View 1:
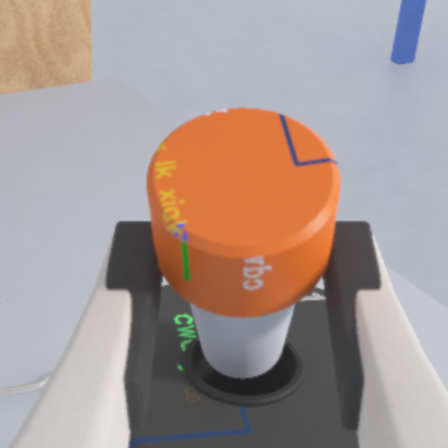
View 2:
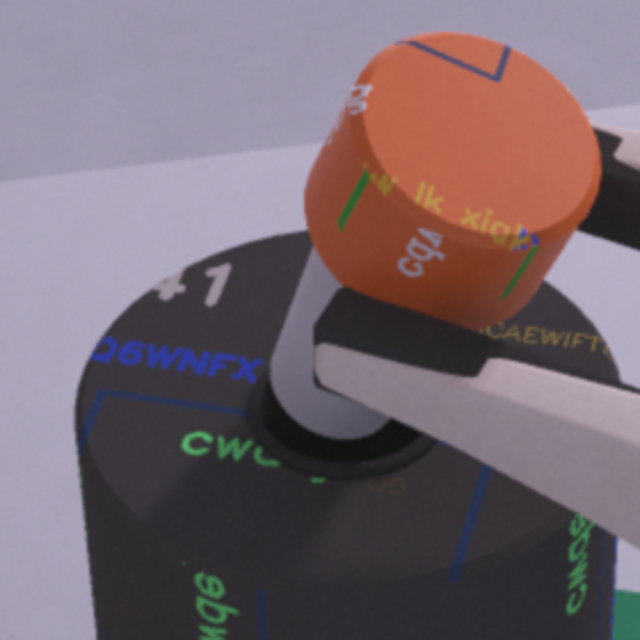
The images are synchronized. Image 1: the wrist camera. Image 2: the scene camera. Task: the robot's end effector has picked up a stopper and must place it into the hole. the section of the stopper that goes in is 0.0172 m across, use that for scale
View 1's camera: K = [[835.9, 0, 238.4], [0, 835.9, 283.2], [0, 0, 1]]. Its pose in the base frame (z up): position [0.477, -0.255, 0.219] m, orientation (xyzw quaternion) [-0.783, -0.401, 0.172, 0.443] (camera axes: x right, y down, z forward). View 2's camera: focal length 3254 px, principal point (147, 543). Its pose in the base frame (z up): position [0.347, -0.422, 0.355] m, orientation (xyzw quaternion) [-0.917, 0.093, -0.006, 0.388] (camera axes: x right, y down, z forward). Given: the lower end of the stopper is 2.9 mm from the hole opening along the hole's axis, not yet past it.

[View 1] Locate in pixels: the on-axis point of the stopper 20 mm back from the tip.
(242, 275)

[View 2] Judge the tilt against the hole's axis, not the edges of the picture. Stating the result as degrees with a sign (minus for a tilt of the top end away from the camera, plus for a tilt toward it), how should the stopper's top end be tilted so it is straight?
-15.5°

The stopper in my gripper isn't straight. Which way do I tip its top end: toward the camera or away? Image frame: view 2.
Away from the camera.

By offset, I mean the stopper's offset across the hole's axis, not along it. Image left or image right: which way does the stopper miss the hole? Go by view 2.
Image left

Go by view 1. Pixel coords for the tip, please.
(242, 341)

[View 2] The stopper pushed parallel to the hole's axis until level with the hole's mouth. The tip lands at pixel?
(334, 403)

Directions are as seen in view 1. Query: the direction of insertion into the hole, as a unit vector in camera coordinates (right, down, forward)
[-0.09, 0.83, 0.55]

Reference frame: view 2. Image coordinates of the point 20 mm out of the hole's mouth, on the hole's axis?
(343, 250)

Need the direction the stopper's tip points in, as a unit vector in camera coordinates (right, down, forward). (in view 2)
[-0.26, 0.48, 0.84]

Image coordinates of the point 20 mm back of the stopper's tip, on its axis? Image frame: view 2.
(397, 272)

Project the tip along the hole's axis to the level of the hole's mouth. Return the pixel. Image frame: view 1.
(240, 355)

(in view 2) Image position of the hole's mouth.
(347, 403)

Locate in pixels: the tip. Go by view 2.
(333, 381)

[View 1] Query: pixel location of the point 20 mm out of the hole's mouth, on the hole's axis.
(255, 258)

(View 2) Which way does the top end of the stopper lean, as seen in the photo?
Right

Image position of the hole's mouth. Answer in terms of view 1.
(243, 360)

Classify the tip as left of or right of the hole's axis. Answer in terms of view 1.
left
